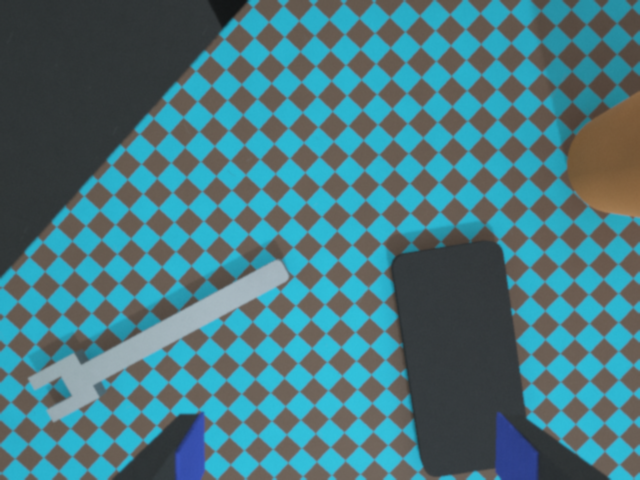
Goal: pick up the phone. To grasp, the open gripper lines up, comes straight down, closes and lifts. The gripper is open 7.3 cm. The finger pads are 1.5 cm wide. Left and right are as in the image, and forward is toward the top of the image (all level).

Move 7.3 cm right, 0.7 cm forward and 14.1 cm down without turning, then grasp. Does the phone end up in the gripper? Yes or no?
Yes
